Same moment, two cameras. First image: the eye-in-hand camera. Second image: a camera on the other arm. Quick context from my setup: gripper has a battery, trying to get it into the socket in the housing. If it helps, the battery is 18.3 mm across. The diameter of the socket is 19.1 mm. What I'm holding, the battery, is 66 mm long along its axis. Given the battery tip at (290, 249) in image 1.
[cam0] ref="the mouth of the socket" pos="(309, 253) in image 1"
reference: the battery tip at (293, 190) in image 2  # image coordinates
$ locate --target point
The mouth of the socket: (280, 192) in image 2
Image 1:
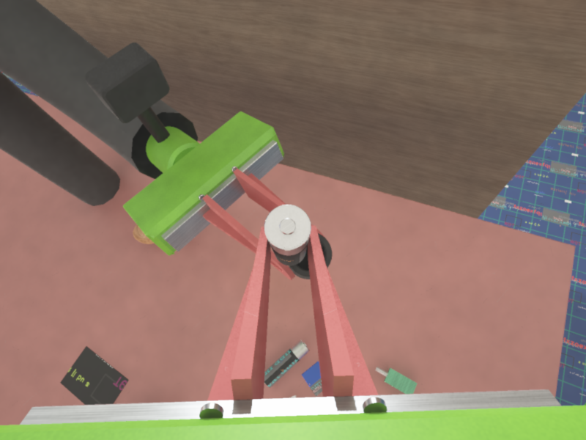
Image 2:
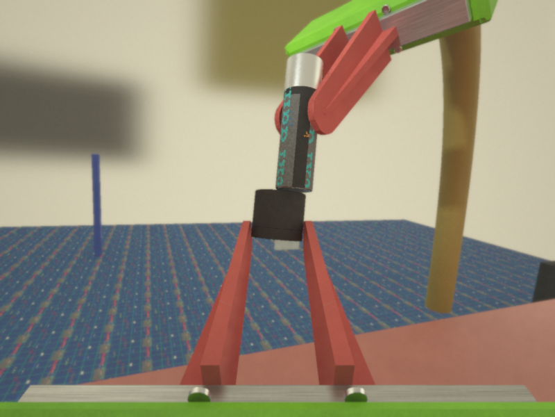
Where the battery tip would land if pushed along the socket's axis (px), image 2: (293, 191)
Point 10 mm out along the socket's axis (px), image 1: (309, 251)
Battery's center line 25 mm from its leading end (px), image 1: (289, 243)
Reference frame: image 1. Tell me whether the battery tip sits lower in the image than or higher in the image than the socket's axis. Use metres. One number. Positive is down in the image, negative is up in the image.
-0.002
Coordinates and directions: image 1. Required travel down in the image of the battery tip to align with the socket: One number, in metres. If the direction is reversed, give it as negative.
0.002
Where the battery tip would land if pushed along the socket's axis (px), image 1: (290, 250)
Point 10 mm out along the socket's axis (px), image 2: (282, 173)
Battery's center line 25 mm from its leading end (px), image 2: (298, 140)
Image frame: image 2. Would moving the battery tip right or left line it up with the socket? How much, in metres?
0.006 m left
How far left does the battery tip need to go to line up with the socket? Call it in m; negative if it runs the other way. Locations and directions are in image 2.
0.006
